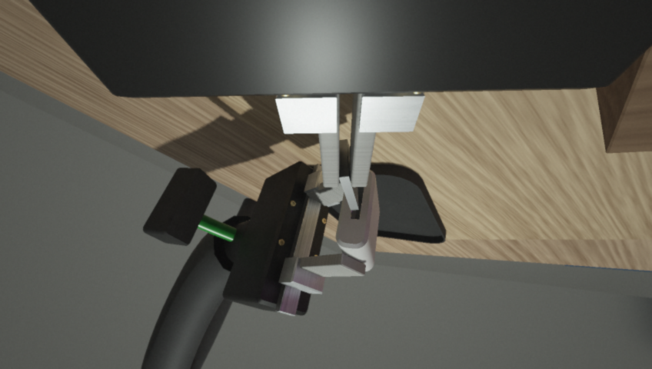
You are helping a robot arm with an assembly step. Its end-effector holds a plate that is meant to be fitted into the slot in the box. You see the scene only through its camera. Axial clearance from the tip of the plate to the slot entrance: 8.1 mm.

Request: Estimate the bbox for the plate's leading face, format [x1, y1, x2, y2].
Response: [349, 176, 358, 210]
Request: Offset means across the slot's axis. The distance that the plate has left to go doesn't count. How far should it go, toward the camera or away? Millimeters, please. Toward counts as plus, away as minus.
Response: +1.7 mm
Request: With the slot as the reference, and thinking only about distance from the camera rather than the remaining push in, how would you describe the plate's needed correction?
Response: Closer to the camera
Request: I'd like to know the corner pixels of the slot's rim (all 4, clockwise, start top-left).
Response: (355, 185), (364, 186), (359, 219), (350, 218)
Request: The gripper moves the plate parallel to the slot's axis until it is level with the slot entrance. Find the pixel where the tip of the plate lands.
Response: (355, 199)
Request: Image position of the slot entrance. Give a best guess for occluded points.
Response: (357, 201)
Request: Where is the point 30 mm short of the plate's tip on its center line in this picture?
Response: (345, 163)
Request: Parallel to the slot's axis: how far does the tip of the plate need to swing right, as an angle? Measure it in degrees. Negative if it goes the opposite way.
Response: -1
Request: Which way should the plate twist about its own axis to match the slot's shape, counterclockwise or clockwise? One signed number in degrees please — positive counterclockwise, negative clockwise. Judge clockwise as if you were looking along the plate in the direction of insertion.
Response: -10
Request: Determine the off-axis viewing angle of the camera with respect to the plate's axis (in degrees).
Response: 30 deg
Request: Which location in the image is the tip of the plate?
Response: (354, 193)
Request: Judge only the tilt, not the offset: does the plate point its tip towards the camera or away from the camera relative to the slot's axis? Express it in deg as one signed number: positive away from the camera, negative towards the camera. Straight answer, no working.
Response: +1
